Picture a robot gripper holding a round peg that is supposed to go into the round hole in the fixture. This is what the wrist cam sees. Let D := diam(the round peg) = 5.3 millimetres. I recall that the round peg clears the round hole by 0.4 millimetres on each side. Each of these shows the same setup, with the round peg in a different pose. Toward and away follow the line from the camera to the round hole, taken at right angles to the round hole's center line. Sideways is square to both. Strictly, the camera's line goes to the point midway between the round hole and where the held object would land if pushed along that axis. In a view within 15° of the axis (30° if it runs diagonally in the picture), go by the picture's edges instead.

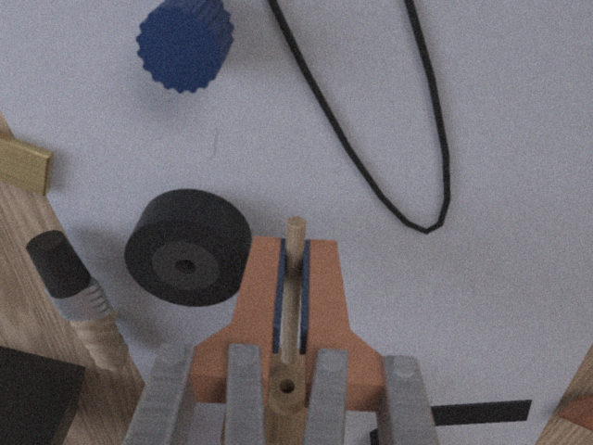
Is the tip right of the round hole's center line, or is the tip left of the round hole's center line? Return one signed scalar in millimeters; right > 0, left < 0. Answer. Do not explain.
0.0
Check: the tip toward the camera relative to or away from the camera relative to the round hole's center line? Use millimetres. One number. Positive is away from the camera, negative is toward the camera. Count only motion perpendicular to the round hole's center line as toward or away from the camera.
0.0
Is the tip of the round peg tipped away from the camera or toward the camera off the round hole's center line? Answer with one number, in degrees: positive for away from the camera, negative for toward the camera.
0
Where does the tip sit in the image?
(288, 359)
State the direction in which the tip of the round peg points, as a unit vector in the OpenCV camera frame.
[-0.04, 0.78, 0.62]

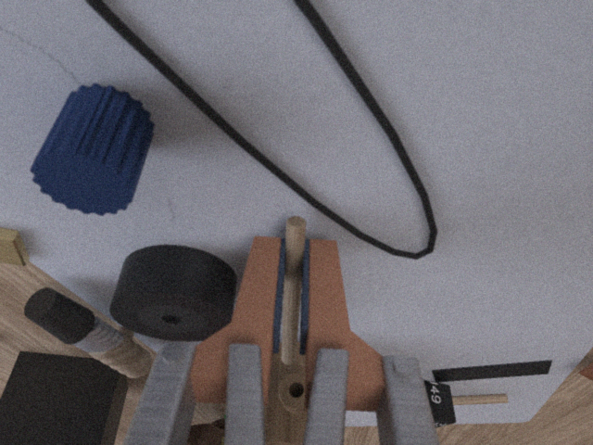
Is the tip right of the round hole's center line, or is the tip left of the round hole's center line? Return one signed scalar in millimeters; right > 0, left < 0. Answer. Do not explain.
1.5
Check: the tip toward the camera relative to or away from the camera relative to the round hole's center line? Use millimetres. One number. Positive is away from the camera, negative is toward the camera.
2.9
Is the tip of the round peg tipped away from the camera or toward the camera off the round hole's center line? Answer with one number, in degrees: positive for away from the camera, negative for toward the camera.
-11
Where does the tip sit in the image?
(288, 359)
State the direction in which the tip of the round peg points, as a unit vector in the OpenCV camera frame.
[-0.04, 0.78, 0.62]

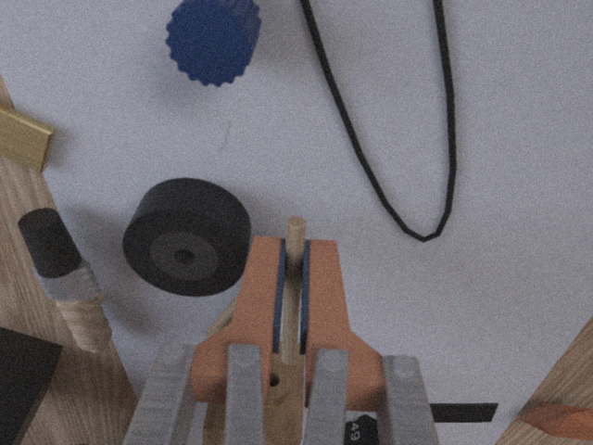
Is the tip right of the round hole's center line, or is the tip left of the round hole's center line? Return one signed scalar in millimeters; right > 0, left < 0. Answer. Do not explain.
4.4
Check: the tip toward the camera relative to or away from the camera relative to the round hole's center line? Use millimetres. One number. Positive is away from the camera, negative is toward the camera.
-1.4
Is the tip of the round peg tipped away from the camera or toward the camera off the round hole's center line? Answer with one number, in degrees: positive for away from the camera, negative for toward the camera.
-1
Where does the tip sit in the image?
(288, 359)
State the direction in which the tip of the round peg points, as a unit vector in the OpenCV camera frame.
[-0.04, 0.78, 0.62]
